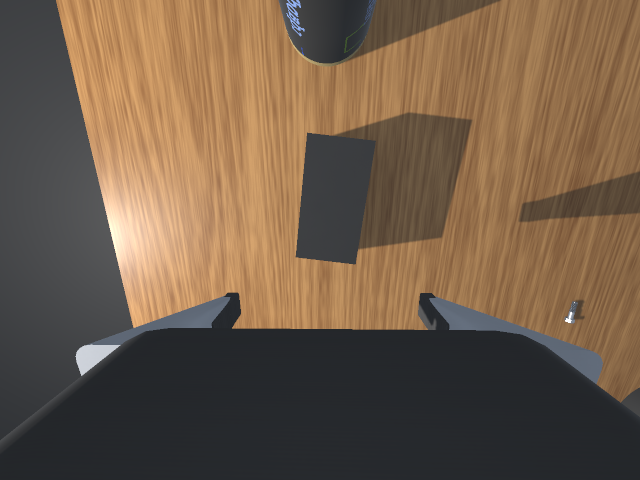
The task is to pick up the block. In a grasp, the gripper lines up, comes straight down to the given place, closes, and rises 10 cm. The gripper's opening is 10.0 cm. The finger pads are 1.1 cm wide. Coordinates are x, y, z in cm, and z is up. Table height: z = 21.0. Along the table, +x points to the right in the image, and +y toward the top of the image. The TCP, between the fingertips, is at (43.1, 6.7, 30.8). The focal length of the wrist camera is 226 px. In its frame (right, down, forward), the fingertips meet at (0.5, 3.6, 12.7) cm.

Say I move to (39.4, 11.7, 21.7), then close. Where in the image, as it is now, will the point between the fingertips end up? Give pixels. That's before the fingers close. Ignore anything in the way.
(287, 200)

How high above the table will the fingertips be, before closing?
0.7 cm

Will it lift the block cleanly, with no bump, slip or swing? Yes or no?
No

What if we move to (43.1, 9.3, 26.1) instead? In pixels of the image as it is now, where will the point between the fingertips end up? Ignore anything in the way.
(328, 239)

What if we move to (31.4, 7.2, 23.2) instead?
(198, 252)
